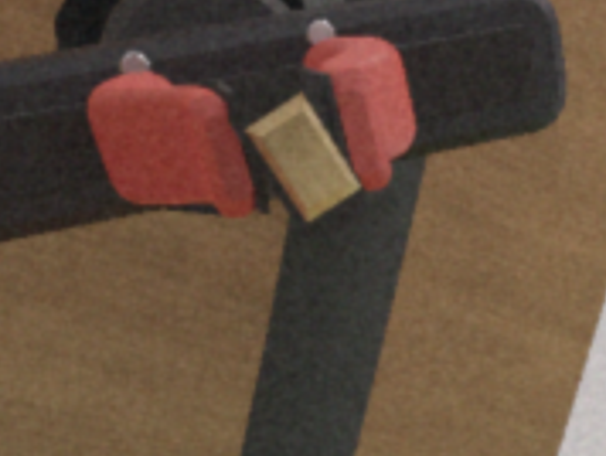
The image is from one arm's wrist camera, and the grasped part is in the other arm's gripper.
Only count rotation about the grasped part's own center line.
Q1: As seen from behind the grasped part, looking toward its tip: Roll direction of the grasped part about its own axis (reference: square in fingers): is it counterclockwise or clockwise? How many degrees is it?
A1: clockwise, 19.5°
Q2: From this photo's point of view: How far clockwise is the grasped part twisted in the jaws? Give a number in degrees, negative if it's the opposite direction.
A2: -19.5
